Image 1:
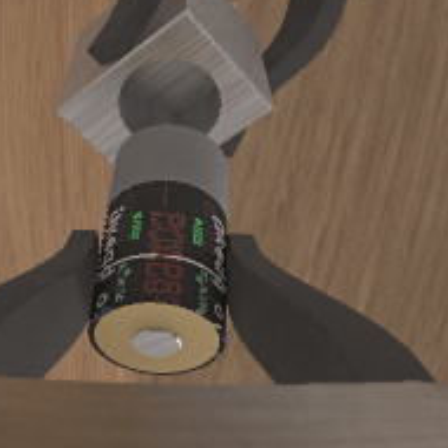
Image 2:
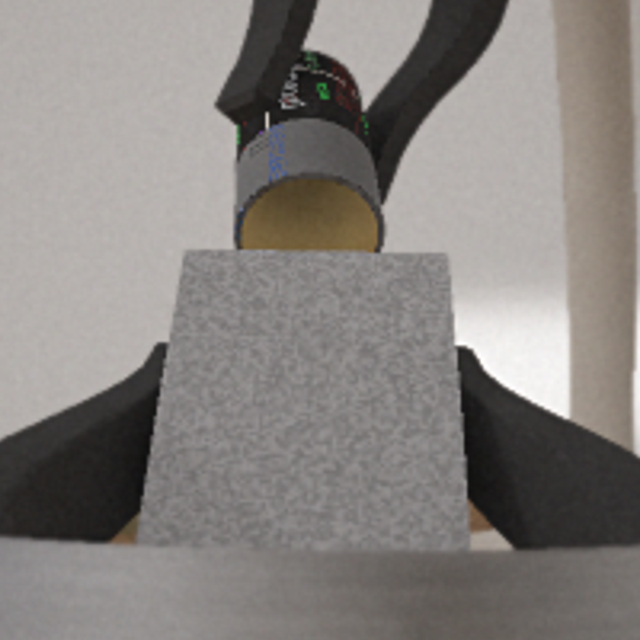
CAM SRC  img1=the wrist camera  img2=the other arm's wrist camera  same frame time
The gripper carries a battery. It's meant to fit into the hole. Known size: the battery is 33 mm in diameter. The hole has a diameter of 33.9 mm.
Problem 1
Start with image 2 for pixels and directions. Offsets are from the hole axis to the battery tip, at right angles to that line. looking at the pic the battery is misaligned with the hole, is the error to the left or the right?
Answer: to the left

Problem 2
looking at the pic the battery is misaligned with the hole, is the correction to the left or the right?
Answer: to the right

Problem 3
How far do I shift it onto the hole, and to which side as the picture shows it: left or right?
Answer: 3.2 mm to the right

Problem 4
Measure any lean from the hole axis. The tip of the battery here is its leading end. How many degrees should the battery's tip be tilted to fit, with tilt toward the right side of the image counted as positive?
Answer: -4.4°

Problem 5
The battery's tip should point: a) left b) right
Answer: a

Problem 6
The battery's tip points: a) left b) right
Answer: b

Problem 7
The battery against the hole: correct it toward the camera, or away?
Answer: toward the camera

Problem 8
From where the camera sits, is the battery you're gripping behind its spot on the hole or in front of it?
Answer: Behind

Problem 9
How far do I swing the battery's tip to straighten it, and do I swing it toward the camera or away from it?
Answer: 7.8°, away from the camera
